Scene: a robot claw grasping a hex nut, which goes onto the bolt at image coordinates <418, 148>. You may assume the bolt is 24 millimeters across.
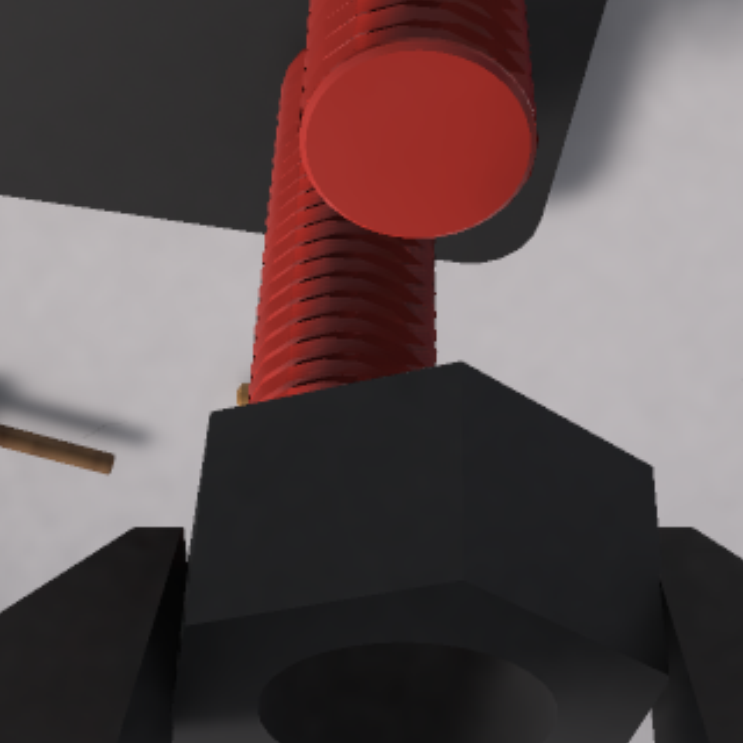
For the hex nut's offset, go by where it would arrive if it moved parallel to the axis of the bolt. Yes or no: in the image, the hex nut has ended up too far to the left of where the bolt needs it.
Yes
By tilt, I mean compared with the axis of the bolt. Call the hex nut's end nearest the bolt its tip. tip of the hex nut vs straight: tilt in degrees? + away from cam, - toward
-10°
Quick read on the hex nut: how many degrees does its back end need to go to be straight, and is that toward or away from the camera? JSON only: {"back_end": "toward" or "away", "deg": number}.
{"back_end": "toward", "deg": 10}
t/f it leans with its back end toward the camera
false
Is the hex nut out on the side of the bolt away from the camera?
Yes
